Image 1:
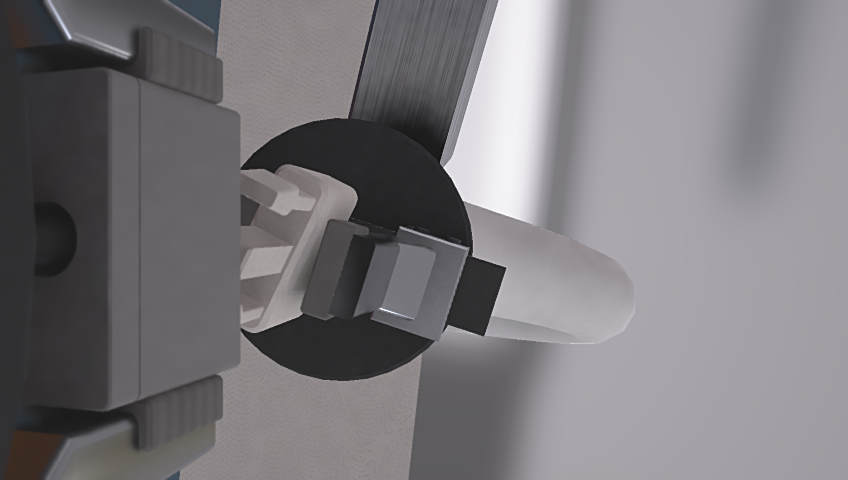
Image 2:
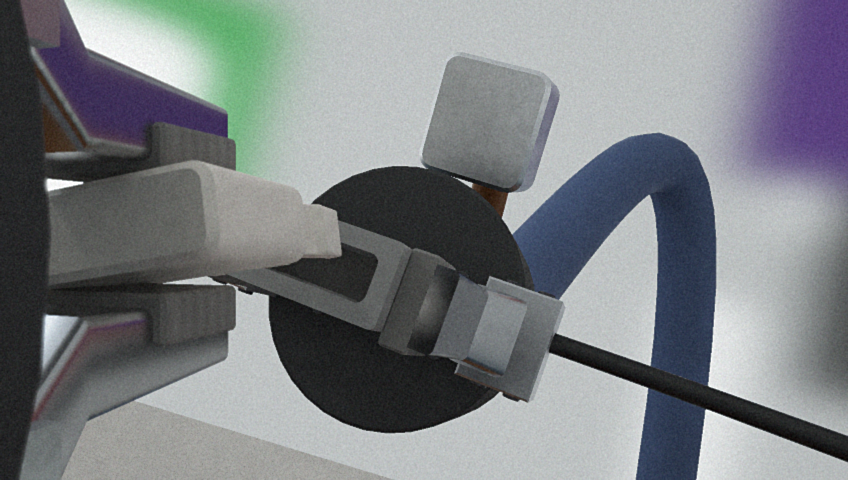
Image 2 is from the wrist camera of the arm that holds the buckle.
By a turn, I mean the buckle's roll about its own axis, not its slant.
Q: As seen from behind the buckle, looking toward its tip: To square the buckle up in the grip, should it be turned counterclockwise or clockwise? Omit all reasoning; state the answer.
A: Clockwise
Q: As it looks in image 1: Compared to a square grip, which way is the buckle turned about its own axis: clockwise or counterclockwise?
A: Clockwise
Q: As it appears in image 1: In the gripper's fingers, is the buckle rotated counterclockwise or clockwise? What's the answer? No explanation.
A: Clockwise
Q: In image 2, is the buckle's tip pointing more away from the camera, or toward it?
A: Away
